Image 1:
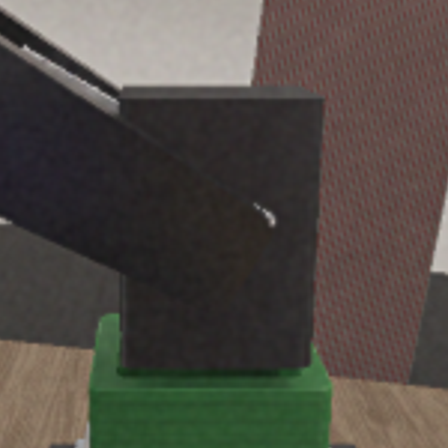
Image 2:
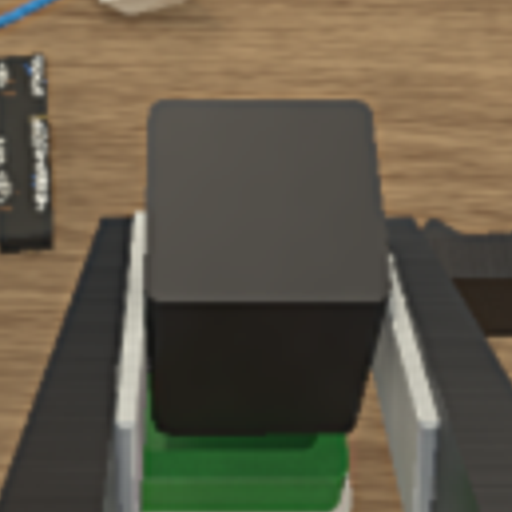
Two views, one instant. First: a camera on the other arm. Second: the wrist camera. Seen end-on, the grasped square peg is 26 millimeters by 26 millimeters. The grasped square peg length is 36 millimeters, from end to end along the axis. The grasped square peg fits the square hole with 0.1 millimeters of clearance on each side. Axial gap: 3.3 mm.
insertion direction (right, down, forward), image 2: [0.00, 0.65, 0.76]
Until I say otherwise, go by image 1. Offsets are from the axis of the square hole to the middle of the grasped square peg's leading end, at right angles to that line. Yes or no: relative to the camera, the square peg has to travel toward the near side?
No
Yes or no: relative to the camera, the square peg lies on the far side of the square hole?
No
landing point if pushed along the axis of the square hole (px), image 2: (250, 349)
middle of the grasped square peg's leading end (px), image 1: (211, 337)
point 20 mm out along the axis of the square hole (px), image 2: (216, 282)
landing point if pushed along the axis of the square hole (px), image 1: (210, 357)
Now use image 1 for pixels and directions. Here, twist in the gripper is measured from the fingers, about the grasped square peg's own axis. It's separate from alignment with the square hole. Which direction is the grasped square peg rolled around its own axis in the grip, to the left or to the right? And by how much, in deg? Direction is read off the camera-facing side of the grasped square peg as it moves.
0°
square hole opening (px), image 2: (214, 354)
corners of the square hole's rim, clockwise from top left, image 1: (122, 320), (279, 320), (303, 378), (116, 378)
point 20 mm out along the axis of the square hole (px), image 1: (206, 219)
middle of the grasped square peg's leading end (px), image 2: (251, 338)
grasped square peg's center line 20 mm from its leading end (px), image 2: (258, 264)
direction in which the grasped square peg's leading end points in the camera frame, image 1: [0.00, 0.96, 0.28]
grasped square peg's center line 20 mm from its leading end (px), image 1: (213, 203)
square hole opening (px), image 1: (204, 346)
